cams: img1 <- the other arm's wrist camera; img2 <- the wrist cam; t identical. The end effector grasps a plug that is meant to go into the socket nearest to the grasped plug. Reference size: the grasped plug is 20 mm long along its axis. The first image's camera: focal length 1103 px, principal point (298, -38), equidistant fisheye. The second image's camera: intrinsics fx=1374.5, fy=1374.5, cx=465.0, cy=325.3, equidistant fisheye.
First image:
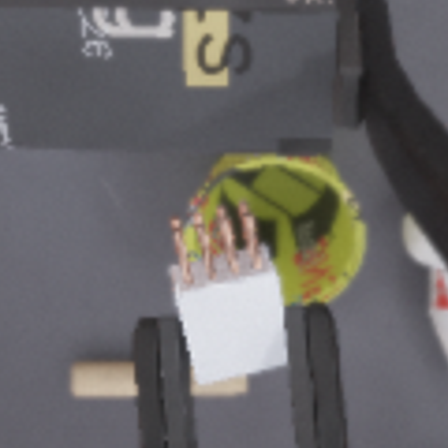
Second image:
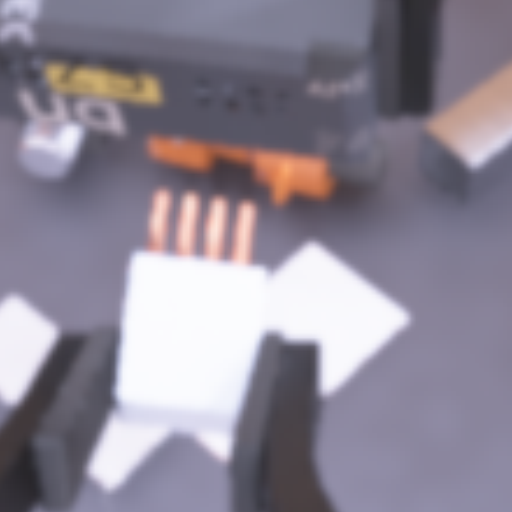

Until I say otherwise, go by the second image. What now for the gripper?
Swing the plug's rear end 7.7 degrees left and 3.8 degrees away from the camera, pivoting on its tip. Twist it 13.9 degrees counterclockwise, as seen from its rear end. Move the plug 0.9 mm right and 1.2 mm towards the camera. Then push it straight in.

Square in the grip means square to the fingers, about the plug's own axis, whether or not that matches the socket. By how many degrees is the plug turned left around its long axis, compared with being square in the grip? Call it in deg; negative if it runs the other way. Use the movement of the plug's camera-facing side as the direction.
-13.9
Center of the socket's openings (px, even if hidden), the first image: (218, 128)
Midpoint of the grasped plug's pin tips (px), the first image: (210, 215)
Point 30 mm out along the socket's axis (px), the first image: (224, 350)
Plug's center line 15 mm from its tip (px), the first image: (233, 324)
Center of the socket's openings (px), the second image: (243, 99)
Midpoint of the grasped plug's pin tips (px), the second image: (203, 208)
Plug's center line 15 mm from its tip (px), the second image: (188, 360)
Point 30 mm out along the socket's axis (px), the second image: (165, 397)
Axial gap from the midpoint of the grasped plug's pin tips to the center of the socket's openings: 11.4 mm
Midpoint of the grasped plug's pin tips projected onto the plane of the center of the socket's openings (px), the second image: (232, 103)
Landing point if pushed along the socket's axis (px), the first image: (208, 123)
